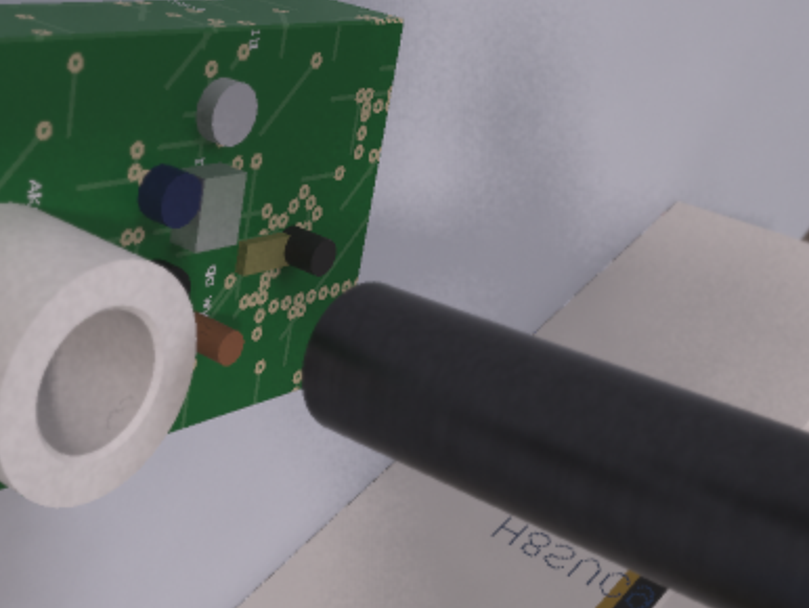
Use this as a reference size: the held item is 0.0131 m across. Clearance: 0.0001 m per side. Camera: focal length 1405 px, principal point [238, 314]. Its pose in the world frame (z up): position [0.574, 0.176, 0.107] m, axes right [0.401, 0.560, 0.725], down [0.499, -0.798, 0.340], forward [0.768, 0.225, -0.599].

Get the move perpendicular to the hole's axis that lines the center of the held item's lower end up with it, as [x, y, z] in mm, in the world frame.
[-6.8, -13.8, 0.0]
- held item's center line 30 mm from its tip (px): [670, 484]
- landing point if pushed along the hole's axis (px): [226, 296]
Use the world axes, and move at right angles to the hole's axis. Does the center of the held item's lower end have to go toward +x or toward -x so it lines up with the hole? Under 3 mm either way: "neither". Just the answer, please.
-x
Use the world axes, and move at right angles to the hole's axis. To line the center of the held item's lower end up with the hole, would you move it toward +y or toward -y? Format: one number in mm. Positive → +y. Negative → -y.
-14
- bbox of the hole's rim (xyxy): [40, 311, 159, 457]
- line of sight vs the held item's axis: 50.5°
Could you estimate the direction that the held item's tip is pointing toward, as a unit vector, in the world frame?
[0.14, 0.01, -0.99]
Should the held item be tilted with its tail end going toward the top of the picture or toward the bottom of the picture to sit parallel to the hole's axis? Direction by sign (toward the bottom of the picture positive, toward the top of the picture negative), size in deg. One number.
+1.5
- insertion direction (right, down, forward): [-0.73, -0.34, 0.60]
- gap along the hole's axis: 15 mm
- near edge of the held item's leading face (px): [312, 331]
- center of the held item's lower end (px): [358, 356]
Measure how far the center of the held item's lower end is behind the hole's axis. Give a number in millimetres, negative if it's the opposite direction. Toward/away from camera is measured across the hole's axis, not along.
+10
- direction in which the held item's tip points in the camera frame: [-0.66, -0.27, 0.70]
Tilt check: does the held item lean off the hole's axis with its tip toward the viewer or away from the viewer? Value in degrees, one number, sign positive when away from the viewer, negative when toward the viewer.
+8.0
